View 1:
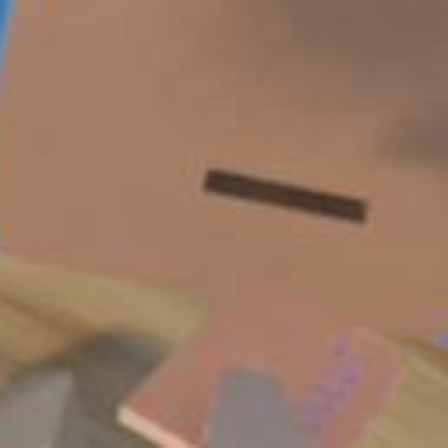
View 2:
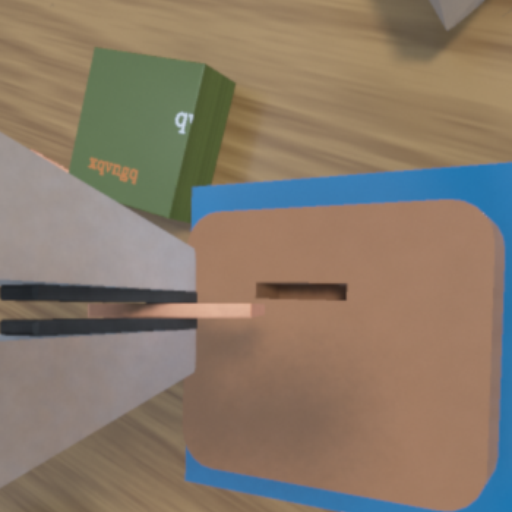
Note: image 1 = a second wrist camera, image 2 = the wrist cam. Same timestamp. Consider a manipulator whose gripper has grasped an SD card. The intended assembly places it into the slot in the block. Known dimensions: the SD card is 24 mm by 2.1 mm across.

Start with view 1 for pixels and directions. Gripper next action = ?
Swing the SD card's back end 27 degrees to the right and 9 degrees further from the camera, pivoting on its leading end. Move the SD card 0.46 cm to the left and 0.36 cm further from the camera. Then slide it straight in.
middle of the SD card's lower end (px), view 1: (326, 321)
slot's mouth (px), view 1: (287, 196)
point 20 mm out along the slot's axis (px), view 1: (290, 276)
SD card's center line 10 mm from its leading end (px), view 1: (293, 361)
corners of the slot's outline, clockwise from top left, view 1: (208, 167), (371, 201), (364, 224), (201, 191)
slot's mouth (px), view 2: (299, 291)
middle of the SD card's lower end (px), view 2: (205, 309)
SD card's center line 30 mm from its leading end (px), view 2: (172, 310)
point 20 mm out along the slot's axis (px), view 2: (258, 288)
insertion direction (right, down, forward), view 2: [0.44, 0.00, 0.90]
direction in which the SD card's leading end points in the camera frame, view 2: [-0.03, -0.01, 1.00]
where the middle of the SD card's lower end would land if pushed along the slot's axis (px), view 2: (287, 309)
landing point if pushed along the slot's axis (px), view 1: (315, 174)
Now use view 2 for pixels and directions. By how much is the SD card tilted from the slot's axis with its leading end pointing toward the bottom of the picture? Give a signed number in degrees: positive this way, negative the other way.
1
